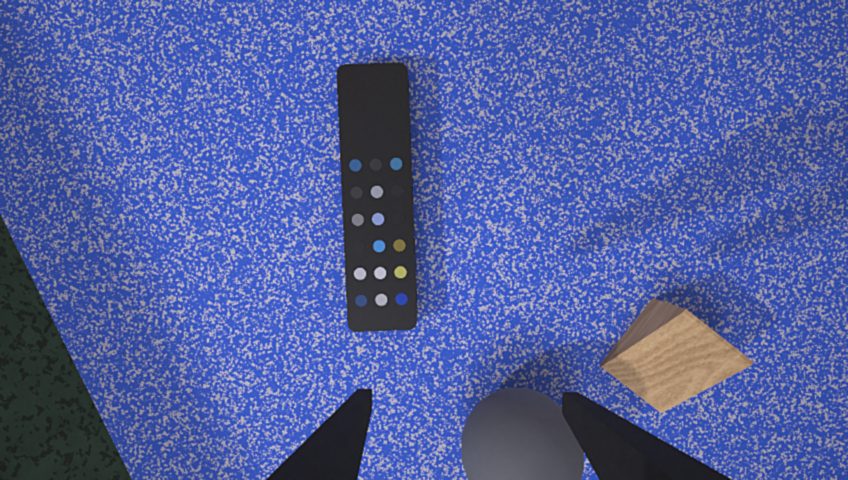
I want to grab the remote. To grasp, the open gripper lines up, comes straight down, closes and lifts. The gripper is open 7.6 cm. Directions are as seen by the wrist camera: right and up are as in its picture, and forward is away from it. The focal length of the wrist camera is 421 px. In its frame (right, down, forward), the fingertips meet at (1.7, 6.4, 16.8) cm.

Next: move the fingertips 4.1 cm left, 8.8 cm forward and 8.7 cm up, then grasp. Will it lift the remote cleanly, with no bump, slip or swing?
Yes
